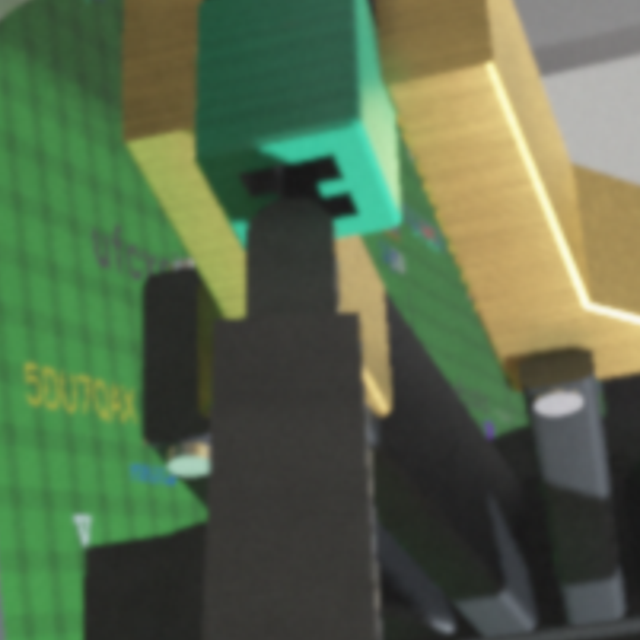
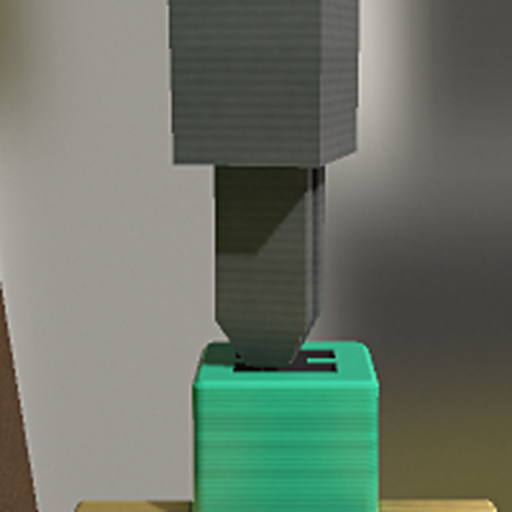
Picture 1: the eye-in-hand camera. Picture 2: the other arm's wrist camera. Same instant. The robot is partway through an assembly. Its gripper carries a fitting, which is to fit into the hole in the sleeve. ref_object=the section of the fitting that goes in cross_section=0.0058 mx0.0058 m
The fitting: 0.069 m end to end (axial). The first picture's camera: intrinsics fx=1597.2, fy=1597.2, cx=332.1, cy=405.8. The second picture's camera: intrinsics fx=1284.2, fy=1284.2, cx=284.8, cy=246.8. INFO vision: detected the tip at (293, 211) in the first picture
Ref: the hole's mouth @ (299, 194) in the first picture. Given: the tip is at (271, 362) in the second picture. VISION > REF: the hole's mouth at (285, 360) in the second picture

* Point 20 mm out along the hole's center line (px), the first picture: (304, 451)
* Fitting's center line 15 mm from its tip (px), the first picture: (295, 398)
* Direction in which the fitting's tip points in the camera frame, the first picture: [-0.02, -0.85, 0.53]
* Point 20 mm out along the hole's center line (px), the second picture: (285, 50)
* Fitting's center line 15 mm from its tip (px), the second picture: (270, 129)
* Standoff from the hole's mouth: 0.1 mm
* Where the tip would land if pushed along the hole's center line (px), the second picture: (271, 365)
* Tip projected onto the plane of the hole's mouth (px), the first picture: (293, 209)

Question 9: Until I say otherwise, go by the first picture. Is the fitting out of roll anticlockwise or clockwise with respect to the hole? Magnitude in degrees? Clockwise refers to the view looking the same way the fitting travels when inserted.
12.6° clockwise

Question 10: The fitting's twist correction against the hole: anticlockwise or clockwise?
The twist correction is anticlockwise.

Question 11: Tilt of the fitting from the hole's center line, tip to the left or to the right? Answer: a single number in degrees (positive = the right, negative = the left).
0.0

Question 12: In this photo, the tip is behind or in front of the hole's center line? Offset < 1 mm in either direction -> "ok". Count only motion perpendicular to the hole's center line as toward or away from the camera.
Behind

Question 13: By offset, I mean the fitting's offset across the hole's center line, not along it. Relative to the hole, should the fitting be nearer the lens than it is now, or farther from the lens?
Nearer
